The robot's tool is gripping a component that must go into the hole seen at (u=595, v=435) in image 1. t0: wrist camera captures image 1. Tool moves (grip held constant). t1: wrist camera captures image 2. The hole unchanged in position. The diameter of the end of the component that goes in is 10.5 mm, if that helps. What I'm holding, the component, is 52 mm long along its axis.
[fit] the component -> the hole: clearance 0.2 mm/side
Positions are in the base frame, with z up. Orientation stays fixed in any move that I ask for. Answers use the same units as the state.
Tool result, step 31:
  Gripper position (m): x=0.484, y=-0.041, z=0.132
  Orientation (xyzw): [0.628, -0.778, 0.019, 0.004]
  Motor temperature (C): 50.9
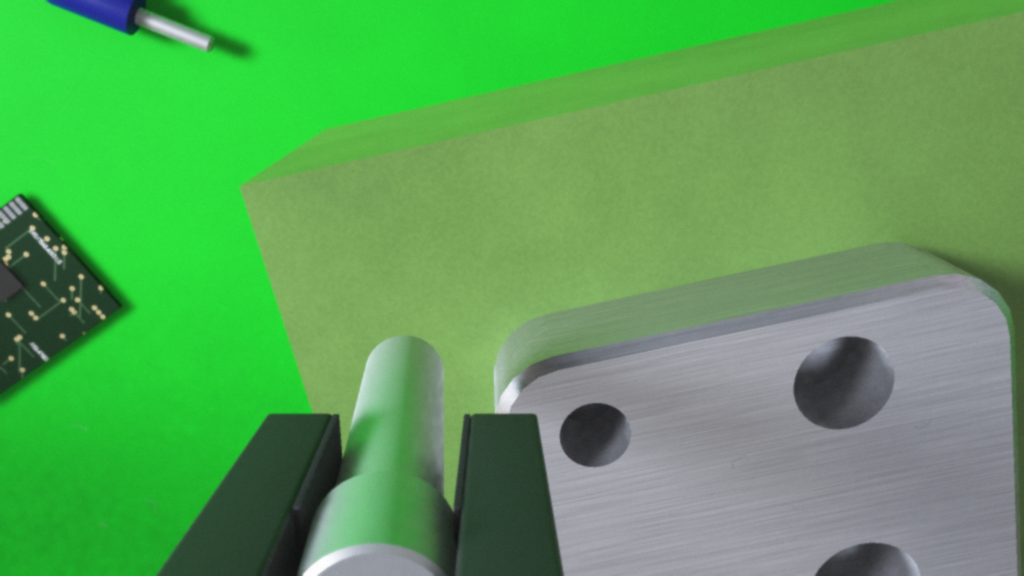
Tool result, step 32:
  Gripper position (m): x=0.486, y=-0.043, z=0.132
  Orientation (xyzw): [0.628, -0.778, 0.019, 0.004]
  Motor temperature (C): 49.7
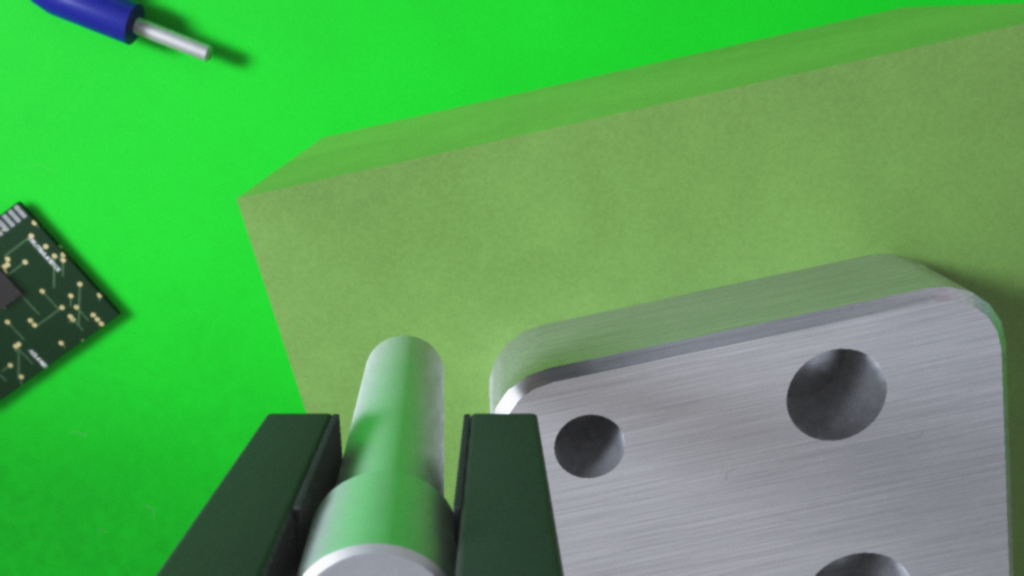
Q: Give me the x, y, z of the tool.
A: x=0.486, y=-0.043, z=0.132

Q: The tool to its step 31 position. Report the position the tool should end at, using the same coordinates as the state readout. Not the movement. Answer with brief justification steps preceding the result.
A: Now at x=0.486, y=-0.043, z=0.132
Move by x=-0.002, y=0.002, z=0.000
x: 0.486 - 0.002 = 0.484
y: -0.043 + 0.002 = -0.041
z: 0.132 + 0.000 = 0.132
Answer: x=0.484, y=-0.041, z=0.132
